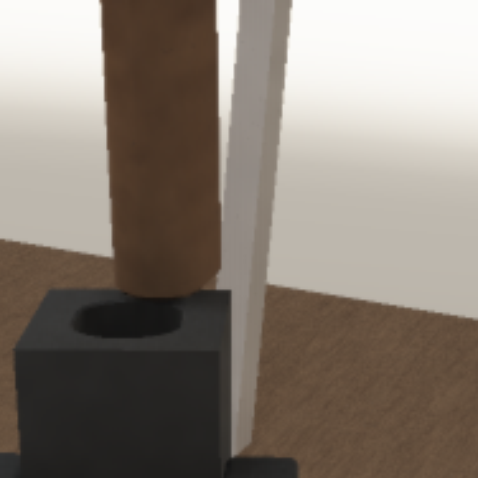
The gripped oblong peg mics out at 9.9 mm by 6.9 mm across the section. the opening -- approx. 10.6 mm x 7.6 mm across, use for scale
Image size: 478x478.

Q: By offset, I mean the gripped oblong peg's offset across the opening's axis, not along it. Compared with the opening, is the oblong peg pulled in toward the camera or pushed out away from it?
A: Pushed out
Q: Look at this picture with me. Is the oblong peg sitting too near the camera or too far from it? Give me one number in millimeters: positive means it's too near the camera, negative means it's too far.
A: -8.5 mm
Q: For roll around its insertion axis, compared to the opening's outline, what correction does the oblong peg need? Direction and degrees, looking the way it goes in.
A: Counterclockwise 18°
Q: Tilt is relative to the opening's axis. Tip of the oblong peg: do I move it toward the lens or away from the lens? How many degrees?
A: Toward the lens, 7°
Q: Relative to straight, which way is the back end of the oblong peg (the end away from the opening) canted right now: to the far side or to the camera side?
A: Camera side
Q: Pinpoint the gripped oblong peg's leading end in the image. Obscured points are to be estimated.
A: (168, 279)
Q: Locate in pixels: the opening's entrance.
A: (128, 317)
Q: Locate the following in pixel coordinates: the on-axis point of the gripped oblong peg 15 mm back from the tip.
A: (161, 75)
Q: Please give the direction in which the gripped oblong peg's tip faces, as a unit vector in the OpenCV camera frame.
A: [0.00, 0.84, 0.54]
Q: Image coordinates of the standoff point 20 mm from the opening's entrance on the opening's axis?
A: (119, 18)
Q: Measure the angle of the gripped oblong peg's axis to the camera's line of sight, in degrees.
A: 69°
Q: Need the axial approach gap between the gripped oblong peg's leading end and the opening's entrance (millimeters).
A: 0.7 mm
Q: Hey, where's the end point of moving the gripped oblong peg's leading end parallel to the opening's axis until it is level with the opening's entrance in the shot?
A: (168, 288)
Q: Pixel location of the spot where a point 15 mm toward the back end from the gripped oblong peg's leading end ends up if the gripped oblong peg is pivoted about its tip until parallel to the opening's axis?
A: (163, 70)
